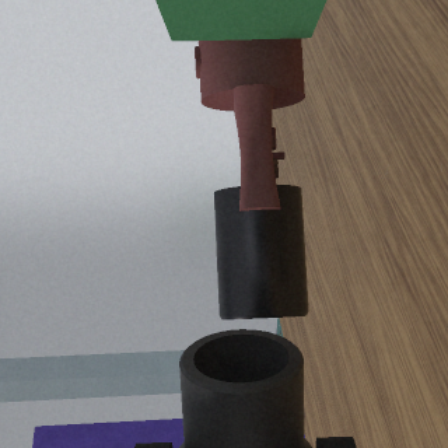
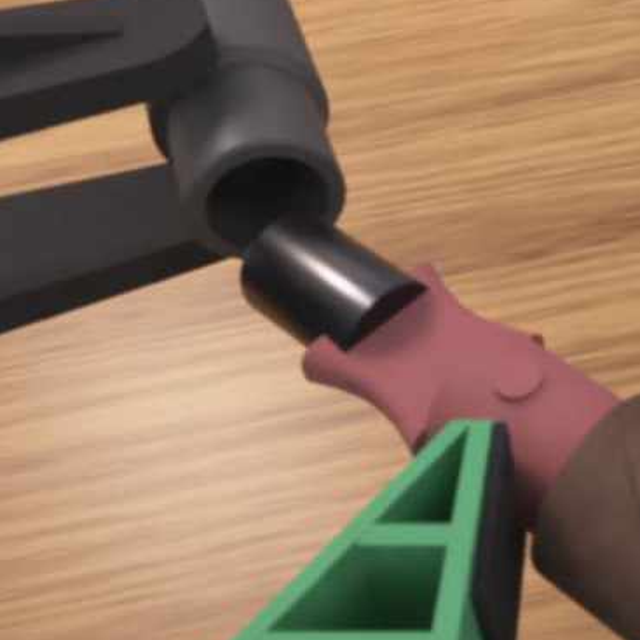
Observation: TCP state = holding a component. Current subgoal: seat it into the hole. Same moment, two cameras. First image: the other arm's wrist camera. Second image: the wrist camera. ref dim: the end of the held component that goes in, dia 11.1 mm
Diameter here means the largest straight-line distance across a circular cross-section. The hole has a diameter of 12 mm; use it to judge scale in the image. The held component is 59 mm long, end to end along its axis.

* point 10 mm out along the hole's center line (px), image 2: (288, 270)
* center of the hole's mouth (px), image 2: (268, 204)
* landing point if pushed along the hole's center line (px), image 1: (265, 356)
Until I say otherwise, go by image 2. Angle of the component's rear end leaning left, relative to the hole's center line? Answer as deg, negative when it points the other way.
-26
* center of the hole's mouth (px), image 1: (241, 357)
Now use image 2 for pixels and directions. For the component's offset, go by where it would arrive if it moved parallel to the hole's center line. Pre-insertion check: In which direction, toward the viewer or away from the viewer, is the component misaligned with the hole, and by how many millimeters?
Away from the viewer, 3.0 mm
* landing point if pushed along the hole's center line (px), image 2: (275, 226)
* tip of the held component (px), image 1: (264, 317)
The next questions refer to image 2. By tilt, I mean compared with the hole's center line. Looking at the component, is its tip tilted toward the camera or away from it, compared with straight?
away
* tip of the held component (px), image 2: (286, 260)
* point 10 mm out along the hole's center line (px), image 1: (238, 284)
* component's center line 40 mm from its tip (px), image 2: (587, 472)
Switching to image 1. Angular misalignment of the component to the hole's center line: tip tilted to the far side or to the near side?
near side
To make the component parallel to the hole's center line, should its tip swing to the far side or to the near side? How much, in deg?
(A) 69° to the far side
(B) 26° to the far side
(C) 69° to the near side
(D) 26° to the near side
B
